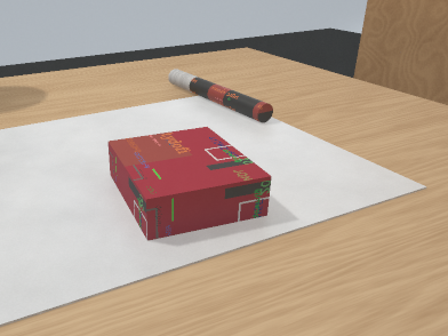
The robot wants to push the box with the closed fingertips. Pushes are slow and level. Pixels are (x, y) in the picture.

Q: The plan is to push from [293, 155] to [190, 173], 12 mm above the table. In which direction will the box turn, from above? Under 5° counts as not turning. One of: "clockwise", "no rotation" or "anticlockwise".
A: no rotation
